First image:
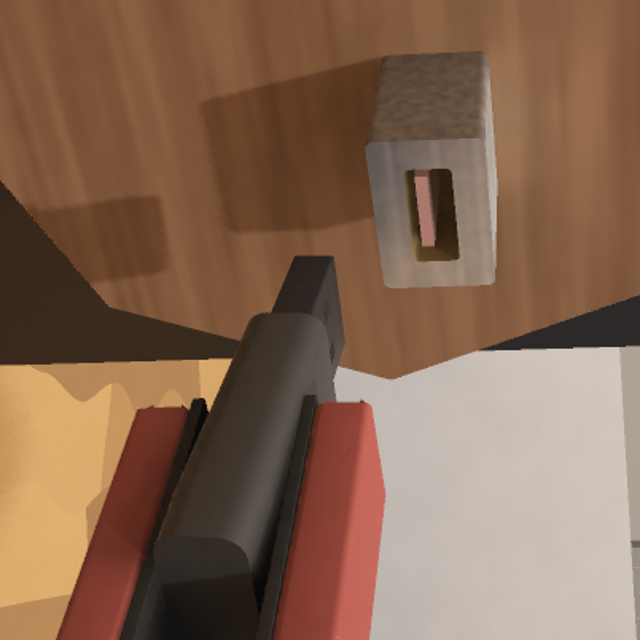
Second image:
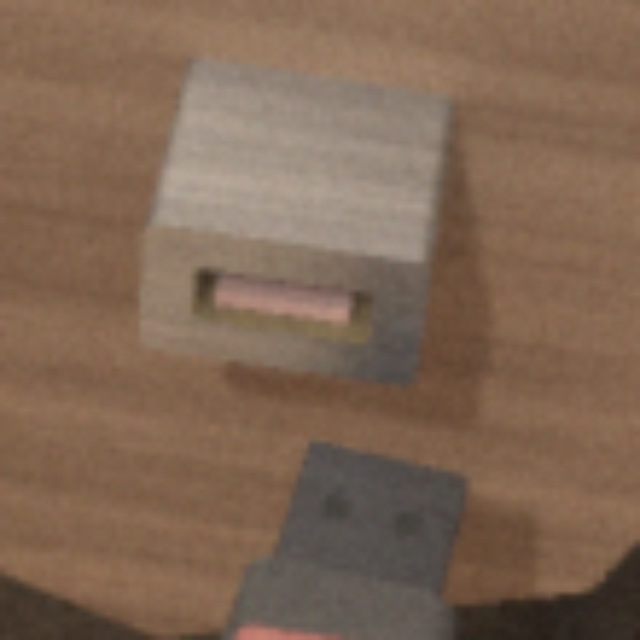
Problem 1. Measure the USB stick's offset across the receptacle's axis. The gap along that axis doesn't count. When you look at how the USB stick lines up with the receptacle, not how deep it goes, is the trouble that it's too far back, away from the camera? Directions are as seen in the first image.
Yes
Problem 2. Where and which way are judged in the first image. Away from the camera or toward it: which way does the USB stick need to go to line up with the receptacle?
toward
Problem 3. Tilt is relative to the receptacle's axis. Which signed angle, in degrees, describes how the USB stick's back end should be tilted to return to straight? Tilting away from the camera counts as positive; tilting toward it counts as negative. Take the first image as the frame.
+5°
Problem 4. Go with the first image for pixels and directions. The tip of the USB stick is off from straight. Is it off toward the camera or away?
away
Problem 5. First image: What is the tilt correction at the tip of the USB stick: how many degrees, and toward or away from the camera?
5° toward the camera
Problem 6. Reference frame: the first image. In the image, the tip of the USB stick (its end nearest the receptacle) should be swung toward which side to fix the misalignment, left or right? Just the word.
left
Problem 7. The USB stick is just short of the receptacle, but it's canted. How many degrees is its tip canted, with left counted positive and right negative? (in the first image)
-5°
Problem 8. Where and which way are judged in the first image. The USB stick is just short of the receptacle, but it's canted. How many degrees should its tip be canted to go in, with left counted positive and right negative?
+5°
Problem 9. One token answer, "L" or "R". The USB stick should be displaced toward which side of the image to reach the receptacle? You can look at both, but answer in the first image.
R
